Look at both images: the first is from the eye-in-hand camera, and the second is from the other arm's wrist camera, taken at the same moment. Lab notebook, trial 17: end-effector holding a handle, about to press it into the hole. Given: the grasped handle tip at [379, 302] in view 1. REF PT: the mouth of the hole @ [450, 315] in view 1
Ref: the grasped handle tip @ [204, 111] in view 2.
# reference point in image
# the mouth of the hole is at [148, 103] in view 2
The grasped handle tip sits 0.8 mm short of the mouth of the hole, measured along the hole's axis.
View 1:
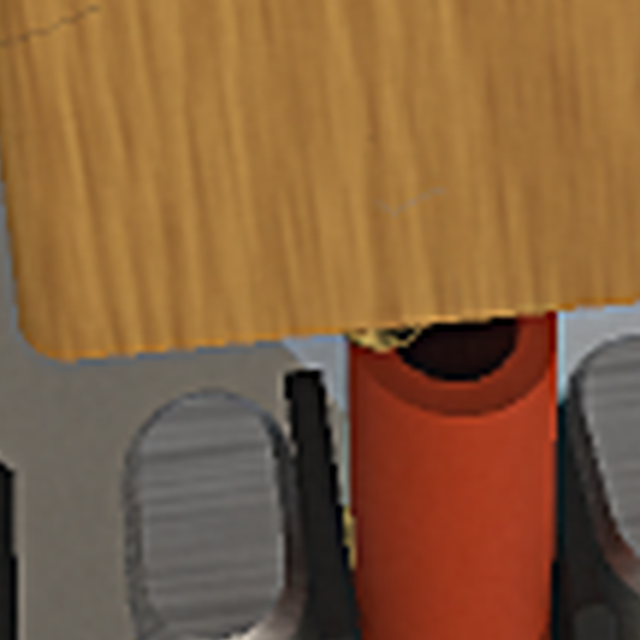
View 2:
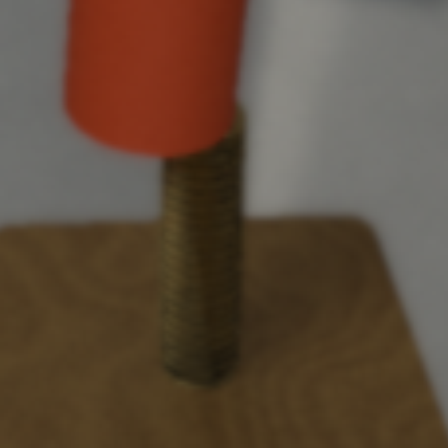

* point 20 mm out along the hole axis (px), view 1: [450, 42]
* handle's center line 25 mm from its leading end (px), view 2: [198, 408]
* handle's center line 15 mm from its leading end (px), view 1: [354, 109]
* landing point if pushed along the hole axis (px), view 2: [205, 101]

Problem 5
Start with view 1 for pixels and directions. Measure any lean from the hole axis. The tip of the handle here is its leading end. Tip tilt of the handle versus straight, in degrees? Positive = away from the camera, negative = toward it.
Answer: +2°

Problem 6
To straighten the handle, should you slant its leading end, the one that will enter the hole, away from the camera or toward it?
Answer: toward
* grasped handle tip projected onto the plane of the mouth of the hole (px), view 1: [379, 312]

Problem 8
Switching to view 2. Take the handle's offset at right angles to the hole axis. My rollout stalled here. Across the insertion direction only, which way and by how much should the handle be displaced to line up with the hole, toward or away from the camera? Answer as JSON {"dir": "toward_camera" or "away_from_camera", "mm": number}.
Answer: {"dir": "toward_camera", "mm": 1}

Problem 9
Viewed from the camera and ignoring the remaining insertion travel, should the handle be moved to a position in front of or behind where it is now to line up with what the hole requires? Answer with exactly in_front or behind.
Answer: in_front
